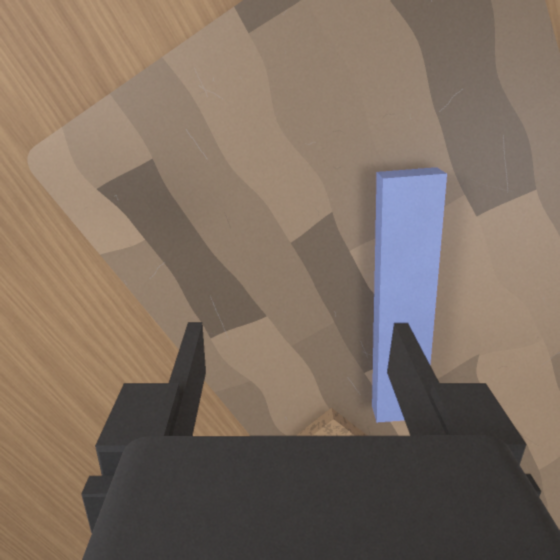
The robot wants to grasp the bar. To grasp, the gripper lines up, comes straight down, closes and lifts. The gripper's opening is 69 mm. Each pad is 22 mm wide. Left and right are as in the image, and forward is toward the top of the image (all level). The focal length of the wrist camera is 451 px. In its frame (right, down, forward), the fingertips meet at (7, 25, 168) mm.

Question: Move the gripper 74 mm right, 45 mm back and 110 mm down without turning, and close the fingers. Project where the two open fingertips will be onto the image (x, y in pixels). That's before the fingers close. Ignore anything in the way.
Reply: (349, 305) and (457, 306)

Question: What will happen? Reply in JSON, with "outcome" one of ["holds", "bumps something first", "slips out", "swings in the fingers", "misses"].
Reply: {"outcome": "holds"}

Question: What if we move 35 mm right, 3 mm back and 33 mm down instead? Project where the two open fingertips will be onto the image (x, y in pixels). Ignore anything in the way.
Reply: (295, 310) and (450, 310)

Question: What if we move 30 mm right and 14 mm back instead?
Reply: (286, 375) and (463, 375)
